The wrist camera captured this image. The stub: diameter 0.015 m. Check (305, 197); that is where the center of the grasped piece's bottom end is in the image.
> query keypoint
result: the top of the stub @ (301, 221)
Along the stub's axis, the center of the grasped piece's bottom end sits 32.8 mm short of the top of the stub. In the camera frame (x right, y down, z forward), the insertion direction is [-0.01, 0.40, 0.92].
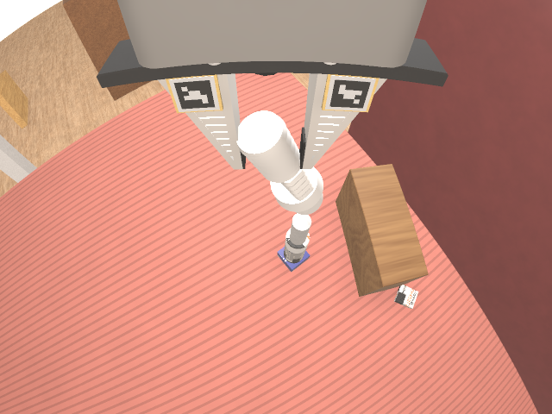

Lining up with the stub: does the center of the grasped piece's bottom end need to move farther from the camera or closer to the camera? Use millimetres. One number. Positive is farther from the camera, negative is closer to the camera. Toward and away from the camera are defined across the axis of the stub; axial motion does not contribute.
-4.7

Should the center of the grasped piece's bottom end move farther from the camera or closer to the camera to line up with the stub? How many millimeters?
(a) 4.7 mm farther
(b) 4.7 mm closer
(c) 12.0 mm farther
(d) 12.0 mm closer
b

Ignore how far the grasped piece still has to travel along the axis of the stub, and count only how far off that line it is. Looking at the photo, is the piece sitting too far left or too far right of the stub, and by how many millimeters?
Too far left, 1.5 mm

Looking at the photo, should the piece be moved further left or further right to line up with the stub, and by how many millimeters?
Further right, 1.5 mm

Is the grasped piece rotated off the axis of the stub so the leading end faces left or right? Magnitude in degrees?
right, 16°

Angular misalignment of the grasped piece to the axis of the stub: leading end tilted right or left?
right

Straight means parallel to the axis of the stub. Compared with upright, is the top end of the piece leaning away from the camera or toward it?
toward

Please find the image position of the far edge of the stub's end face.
(304, 212)

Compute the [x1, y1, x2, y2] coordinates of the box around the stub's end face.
[292, 212, 311, 230]

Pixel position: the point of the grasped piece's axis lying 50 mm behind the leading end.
(285, 168)

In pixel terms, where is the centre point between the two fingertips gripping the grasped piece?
(272, 161)

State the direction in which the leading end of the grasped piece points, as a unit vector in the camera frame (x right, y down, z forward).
[0.30, 0.27, 0.91]

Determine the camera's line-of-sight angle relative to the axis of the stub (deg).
21°

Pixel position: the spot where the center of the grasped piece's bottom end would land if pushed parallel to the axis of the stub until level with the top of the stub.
(301, 215)

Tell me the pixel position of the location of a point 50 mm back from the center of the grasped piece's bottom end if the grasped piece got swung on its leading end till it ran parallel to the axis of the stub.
(314, 157)
